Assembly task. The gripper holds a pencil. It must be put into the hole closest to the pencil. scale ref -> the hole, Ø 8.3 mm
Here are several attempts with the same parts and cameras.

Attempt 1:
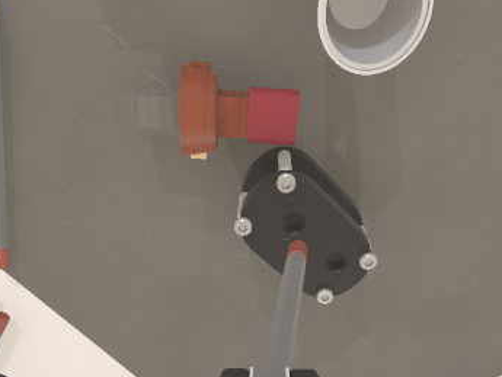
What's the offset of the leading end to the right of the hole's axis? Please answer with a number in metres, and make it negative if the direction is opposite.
0.0009
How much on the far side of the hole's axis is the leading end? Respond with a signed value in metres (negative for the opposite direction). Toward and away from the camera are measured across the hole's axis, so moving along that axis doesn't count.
0.0052
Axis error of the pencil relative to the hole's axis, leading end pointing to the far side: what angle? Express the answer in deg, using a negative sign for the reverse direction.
9
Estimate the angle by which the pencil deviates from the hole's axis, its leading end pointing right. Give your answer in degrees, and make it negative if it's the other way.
6
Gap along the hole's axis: 0.0101 m

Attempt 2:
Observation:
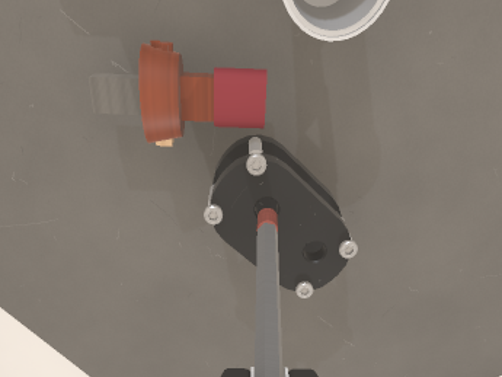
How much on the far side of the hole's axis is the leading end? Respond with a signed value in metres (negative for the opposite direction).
0.0021
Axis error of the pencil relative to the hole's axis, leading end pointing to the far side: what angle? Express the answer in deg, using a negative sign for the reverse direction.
-4
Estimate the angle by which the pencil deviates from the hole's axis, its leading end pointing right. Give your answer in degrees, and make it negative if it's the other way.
2
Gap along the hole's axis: 0.0008 m
